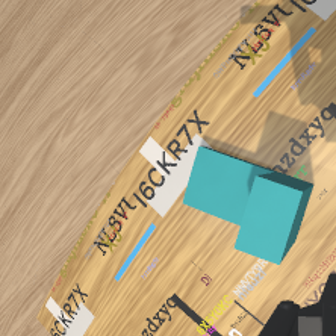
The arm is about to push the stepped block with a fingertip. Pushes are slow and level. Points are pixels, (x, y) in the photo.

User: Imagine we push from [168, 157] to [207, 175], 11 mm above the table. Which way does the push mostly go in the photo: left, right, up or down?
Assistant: right

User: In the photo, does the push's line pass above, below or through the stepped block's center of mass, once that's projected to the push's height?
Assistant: Through it

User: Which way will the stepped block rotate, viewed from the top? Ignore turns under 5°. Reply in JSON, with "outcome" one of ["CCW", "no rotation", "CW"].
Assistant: {"outcome": "no rotation"}
